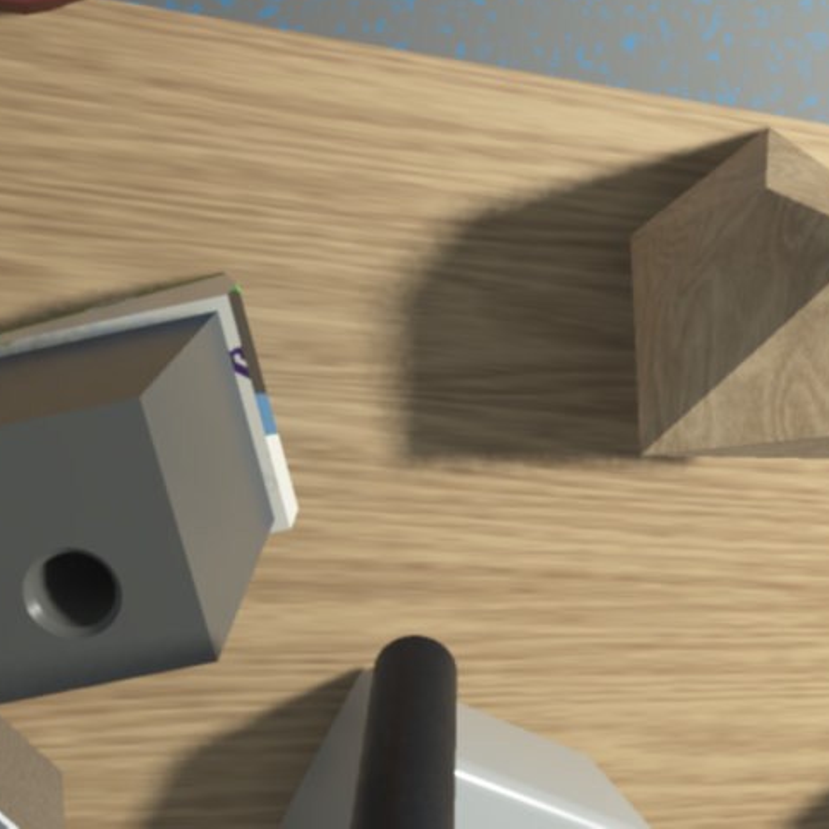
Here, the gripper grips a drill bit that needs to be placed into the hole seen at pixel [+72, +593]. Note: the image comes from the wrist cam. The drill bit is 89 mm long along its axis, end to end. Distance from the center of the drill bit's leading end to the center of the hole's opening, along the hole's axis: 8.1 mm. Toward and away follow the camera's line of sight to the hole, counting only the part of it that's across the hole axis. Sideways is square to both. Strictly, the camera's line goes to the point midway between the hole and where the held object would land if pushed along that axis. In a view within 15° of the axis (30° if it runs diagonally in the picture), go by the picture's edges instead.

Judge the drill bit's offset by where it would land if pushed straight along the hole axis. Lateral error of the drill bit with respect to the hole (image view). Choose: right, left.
Right
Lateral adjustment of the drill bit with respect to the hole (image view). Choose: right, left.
Left
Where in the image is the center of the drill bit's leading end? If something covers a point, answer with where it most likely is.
(415, 669)
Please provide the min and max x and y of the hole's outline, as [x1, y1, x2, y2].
[31, 555, 113, 631]
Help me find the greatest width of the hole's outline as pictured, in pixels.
84 px
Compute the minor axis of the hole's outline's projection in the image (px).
74 px
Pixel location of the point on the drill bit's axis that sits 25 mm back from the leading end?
(405, 795)
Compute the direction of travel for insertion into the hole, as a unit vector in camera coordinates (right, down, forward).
[0.00, -0.24, 0.97]
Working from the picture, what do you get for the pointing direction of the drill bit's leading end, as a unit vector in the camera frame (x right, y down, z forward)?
[0.00, -0.25, 0.97]
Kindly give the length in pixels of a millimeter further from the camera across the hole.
7.2
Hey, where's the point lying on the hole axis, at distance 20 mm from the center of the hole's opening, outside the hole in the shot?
(15, 674)
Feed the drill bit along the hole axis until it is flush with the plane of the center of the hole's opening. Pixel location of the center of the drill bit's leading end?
(418, 637)
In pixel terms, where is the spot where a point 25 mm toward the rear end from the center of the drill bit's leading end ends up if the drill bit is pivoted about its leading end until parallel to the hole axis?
(404, 794)
